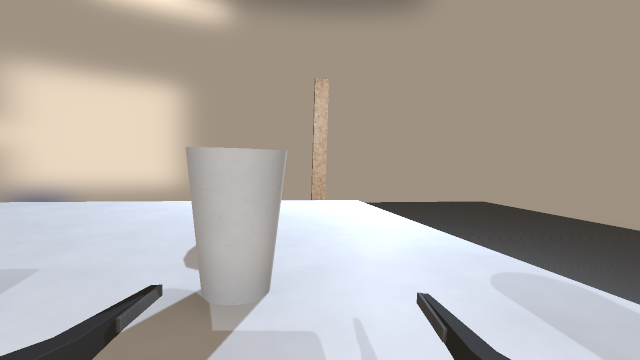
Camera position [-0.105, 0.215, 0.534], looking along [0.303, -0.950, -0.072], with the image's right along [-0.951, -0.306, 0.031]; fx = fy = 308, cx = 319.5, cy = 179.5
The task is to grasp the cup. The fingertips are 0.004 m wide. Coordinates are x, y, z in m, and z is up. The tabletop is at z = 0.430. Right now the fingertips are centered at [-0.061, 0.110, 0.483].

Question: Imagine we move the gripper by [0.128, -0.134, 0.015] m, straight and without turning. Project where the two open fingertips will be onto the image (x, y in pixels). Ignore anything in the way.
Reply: [167, 193] and [272, 196]

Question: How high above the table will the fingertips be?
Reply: 0.067 m

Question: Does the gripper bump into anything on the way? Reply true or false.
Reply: true

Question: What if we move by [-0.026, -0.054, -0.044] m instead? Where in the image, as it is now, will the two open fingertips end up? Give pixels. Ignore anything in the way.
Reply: [283, 337] and [463, 343]

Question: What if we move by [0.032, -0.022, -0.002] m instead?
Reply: [145, 265] and [347, 271]

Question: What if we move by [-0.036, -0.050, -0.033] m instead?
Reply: [299, 325] and [489, 331]

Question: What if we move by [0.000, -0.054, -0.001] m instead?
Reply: [241, 251] and [417, 257]

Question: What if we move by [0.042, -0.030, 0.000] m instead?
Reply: [144, 252] and [331, 258]

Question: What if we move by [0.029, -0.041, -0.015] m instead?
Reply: [179, 277] and [358, 282]

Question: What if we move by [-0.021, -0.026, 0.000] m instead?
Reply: [249, 273] and [468, 280]

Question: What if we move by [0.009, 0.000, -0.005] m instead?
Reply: [143, 298] and [390, 305]
